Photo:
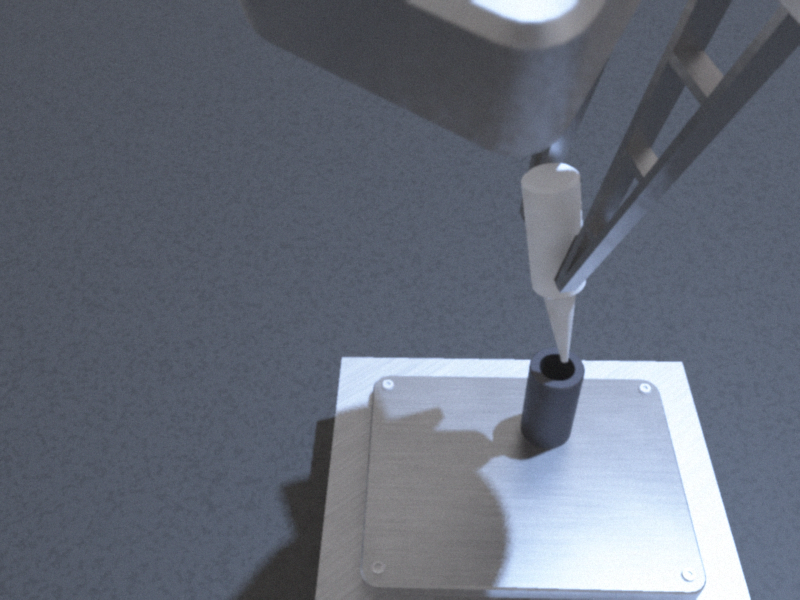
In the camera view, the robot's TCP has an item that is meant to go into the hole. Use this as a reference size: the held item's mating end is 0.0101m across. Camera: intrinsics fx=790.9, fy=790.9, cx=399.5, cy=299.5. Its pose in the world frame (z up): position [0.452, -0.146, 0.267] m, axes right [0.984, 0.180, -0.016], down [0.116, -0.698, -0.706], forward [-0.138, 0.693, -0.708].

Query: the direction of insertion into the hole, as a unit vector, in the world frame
[0.00, 0.00, -1.00]
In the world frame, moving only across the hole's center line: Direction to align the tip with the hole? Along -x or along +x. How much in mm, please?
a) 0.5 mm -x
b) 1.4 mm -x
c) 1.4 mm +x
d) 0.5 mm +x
b
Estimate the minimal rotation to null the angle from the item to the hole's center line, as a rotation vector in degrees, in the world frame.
[6, 11, 0]
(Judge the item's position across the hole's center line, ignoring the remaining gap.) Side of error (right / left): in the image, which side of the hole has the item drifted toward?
Right
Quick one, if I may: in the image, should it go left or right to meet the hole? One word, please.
left
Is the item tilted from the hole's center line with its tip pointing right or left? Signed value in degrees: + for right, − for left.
11.4
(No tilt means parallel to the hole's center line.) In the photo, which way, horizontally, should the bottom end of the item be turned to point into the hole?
Left
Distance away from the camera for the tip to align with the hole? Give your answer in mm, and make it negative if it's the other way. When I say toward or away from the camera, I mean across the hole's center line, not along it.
3.0
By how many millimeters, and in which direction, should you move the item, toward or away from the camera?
3.0 mm away from the camera
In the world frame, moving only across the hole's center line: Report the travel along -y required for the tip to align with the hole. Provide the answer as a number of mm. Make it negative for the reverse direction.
-3.1
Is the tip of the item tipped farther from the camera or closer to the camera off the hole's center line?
closer
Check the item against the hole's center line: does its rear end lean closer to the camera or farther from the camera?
farther
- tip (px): (564, 360)
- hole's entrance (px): (557, 367)
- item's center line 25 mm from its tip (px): (559, 295)
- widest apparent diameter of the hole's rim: 36 px
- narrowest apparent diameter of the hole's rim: 27 px
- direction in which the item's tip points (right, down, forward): [0.18, 0.78, 0.60]
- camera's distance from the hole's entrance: 25.5 cm
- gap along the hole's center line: 7.3 mm
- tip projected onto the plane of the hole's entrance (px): (561, 375)
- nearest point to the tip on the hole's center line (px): (560, 351)
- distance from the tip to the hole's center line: 3.5 mm
